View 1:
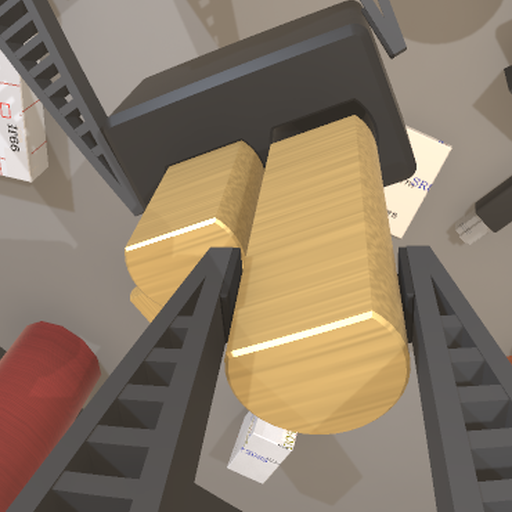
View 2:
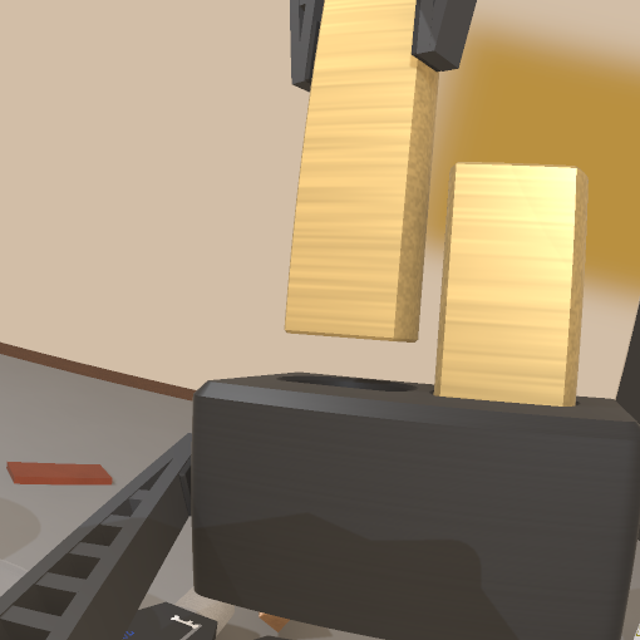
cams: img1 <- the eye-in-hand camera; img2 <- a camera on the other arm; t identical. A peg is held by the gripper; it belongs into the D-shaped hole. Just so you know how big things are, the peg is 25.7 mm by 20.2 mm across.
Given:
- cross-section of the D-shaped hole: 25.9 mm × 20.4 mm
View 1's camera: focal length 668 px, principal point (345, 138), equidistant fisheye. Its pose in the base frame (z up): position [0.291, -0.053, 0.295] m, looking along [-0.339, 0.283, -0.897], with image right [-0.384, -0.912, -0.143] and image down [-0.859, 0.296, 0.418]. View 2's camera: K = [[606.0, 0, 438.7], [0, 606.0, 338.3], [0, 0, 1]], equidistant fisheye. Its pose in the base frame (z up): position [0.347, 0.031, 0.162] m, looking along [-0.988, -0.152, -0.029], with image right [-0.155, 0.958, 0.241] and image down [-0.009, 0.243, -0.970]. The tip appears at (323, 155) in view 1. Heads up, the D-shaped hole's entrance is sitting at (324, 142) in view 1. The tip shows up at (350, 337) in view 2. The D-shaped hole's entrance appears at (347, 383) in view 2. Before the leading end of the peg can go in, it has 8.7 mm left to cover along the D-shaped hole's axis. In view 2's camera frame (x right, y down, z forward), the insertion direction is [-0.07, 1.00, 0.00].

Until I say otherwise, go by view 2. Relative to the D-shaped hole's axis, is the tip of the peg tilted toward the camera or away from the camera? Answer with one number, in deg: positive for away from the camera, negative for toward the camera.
0

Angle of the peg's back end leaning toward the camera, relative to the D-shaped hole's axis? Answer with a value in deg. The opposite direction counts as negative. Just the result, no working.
0

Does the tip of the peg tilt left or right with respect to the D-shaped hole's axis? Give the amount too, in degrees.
0°

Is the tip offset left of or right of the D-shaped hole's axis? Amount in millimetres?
Right, 0.1 mm
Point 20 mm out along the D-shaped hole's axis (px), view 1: (323, 174)
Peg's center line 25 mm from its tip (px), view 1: (322, 203)
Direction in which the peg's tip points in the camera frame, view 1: [-0.02, -0.37, 0.93]
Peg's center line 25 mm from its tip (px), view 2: (361, 209)
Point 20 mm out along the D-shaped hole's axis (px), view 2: (354, 278)
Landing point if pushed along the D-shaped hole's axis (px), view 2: (347, 383)
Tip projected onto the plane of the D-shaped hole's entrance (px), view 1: (324, 142)
